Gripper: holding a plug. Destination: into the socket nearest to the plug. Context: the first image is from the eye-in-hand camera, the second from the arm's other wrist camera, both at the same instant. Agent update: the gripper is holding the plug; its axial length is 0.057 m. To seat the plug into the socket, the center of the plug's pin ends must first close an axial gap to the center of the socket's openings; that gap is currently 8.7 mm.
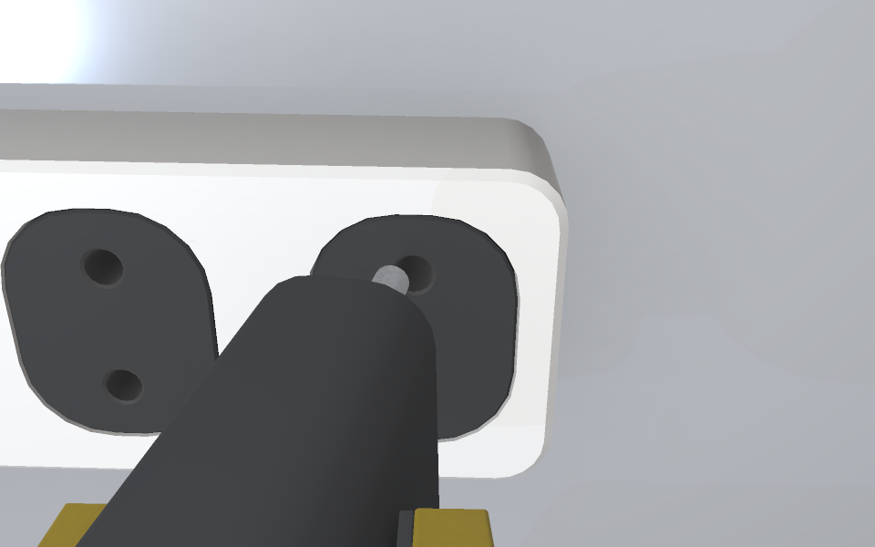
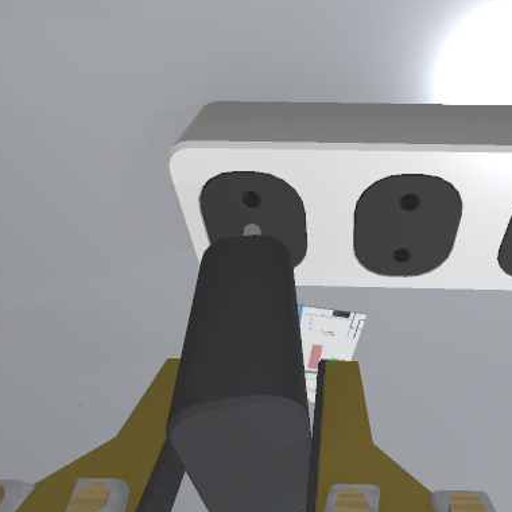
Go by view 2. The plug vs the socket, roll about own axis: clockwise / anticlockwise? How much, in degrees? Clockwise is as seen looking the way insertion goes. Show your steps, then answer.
Across its tip, its midline runs from (250, 259) to (265, 258)
Matched to the socket, that would run from (249, 259) to (265, 258)
So it's rolled about 1° anticlockwise
Answer: anticlockwise, 1°
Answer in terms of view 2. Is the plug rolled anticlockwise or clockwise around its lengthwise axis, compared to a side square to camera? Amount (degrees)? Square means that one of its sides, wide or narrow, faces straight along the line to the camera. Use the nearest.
anticlockwise, 9°
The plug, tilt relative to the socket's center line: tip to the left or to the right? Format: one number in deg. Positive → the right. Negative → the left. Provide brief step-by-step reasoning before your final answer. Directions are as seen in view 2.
Tip at (257, 259)
50 mm back along its center line: (254, 434)
If it were straight, that would be at (206, 449)
The difference has a component of 41.0 px to the right
At about 5.82 px/mm, that's 41.0 / 5.82 = 7.0 mm
Its tail end leans asin(7.0 / 50) = 8° that way, so its tip points to the left
Answer: -8
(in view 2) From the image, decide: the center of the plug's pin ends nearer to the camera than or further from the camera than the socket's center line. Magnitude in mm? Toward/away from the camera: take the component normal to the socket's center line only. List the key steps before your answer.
View 2: tip at (257, 259), socket at (255, 228)
View 1: tip at (396, 342), socket at (413, 336)
Let g be the gap along the axis, d the offset away from view 2's camera, and s the offset to the right in view 2
s ≈ 3.0 mm
In view 2 it looks 7.8 mm out along the axis: 0.64 g + 0.77 d - 0.02 s = 7.8
In view 1 it looks 1.1 mm out along the axis: 0.49 g - 0.85 d - 0.21 s = 1.1
Solving: g = 8.7 mm, d = 3.0 mm
Answer: further, 3.0 mm
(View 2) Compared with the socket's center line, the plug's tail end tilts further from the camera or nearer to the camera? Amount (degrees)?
nearer, 8°
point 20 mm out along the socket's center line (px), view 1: (404, 418)
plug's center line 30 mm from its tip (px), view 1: (320, 509)
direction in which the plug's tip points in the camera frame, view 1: [0.21, -0.49, 0.85]
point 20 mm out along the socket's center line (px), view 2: (240, 278)
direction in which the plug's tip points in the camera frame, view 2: [-0.15, -0.60, 0.79]
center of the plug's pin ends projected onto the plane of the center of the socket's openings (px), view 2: (263, 239)
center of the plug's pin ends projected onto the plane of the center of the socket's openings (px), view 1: (400, 311)
